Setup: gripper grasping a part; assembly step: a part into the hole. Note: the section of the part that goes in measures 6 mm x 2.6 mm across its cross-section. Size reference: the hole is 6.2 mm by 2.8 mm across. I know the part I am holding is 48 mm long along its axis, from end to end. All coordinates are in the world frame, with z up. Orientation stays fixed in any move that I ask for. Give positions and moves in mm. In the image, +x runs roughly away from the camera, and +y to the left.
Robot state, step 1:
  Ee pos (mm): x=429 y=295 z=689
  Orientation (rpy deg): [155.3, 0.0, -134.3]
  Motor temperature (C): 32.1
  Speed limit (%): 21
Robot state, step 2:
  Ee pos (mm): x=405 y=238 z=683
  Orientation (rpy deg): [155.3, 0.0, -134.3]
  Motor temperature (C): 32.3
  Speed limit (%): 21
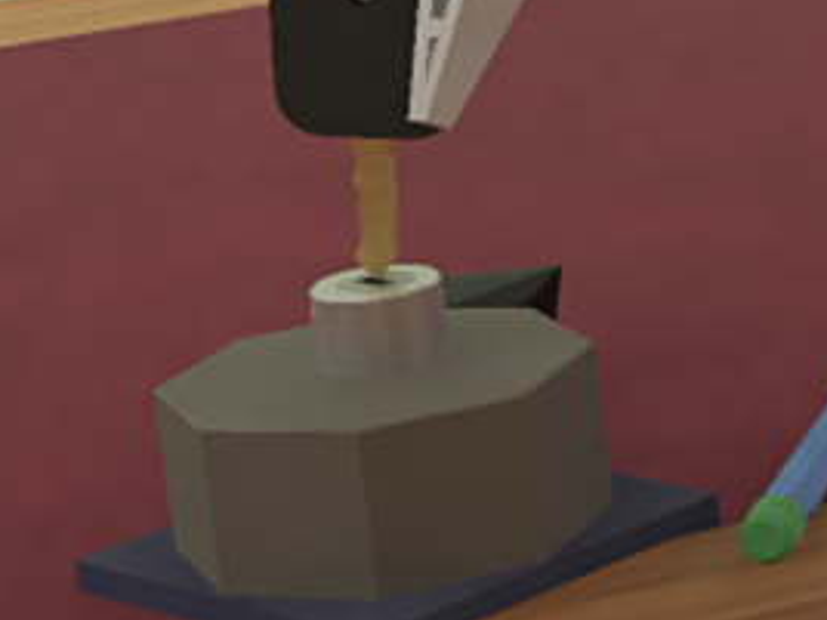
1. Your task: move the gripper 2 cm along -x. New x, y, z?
x=385 y=238 z=683
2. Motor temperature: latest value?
32.3 C
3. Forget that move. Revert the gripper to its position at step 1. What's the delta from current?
x=24 y=57 z=6
